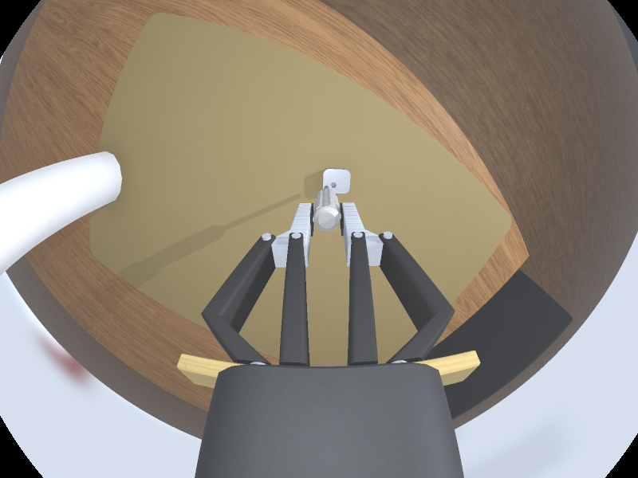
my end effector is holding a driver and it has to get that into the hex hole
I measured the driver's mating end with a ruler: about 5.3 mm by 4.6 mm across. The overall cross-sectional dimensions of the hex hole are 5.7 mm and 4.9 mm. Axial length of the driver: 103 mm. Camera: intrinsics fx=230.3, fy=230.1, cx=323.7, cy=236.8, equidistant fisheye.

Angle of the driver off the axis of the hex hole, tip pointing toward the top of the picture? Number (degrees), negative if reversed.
0
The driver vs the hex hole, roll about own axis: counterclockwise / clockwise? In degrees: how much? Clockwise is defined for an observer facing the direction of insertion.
Hard to tell from this view: probably between 21° clockwise and 27° counterclockwise. A closer look or another angle would help.
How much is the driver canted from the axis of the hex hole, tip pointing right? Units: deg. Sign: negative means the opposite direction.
2
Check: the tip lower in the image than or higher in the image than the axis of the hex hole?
Lower
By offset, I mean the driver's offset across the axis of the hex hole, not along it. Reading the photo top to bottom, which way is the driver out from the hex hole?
Toward the bottom
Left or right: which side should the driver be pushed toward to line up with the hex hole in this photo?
right
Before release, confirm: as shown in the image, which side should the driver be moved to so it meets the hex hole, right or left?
Right
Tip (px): (326, 187)
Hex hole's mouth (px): (333, 185)
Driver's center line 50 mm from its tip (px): (326, 199)
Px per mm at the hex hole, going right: 1.0
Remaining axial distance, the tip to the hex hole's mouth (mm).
Hard to tell when looking along the axis: about 0 to 8 mm. A look from the side would help.
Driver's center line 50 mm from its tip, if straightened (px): (329, 199)
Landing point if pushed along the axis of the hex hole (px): (326, 187)
